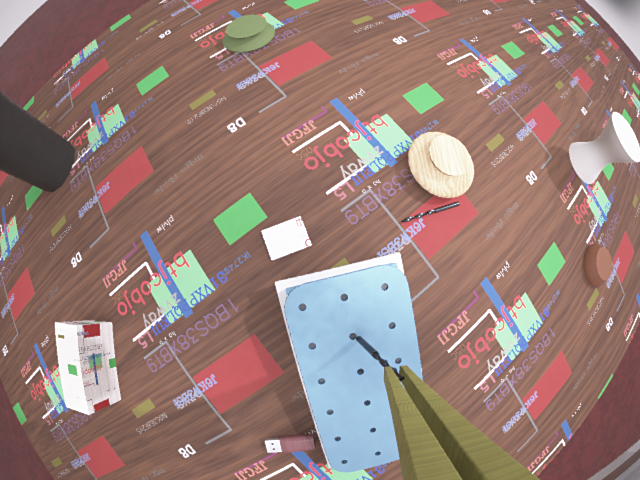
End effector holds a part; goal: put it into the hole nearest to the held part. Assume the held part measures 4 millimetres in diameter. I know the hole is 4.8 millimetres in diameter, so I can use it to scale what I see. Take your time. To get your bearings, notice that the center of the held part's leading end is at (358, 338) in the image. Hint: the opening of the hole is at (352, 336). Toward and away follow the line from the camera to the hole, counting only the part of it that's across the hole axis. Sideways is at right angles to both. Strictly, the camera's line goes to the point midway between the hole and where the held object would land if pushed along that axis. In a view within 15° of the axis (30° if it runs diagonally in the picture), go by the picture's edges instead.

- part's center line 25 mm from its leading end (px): (375, 354)
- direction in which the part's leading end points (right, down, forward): [-0.23, -0.03, 0.97]
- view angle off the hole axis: 21 deg
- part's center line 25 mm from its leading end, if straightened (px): (367, 353)
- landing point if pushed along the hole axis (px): (358, 338)
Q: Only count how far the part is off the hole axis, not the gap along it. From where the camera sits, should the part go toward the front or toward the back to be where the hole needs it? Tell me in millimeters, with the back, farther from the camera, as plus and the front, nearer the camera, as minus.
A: -3.0 mm
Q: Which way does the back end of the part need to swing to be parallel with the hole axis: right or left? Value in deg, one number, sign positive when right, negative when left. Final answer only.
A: -8
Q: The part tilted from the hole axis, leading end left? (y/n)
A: yes
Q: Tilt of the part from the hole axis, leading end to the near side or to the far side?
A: near side
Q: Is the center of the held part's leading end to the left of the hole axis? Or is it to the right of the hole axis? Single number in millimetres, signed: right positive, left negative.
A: 2.5
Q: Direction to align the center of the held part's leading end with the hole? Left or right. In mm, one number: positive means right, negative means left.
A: -2.5
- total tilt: 10 deg
